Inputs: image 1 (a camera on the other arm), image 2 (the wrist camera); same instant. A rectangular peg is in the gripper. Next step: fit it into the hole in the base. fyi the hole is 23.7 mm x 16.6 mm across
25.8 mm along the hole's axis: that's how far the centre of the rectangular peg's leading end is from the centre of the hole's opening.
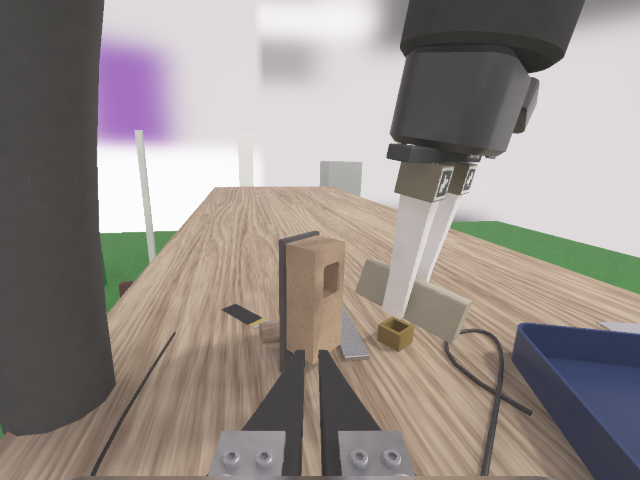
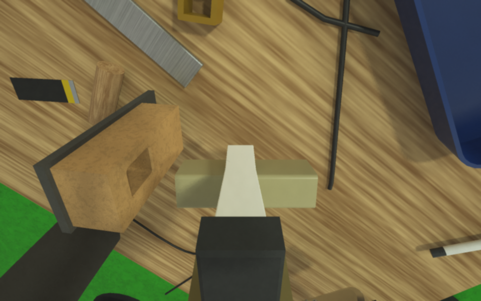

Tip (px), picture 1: (366, 275)
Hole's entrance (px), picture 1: (331, 280)
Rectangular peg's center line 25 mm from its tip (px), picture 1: (400, 292)
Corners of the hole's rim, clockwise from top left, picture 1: (324, 267), (339, 261), (337, 292), (323, 299)
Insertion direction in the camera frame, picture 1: [-0.75, -0.17, 0.64]
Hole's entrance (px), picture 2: (141, 171)
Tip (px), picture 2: (181, 182)
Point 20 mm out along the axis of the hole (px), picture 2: (177, 174)
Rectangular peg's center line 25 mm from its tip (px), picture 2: (233, 182)
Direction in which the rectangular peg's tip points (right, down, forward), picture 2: [-1.00, 0.00, 0.00]
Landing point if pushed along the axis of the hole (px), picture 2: (131, 176)
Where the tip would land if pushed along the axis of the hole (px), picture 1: (334, 266)
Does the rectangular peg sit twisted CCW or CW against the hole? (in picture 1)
It sits twisted 13.3° CW.
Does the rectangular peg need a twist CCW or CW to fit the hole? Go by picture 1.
It needs a 13.3° twist CCW.
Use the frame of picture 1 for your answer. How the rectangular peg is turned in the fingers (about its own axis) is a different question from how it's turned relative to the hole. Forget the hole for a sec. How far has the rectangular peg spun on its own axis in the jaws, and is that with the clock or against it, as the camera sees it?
13.3 degrees with the clock
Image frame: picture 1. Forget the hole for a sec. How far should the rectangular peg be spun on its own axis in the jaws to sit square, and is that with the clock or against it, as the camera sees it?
13.3 degrees against the clock
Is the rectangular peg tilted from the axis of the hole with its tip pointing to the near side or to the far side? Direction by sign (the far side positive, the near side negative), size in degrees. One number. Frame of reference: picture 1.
-4.4
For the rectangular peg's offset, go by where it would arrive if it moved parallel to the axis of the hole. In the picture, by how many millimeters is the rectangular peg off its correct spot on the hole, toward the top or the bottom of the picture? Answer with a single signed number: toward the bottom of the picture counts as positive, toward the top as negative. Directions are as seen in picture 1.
-10.4 mm
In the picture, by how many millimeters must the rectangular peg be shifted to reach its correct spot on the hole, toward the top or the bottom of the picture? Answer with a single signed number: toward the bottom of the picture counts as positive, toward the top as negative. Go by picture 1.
+10.4 mm
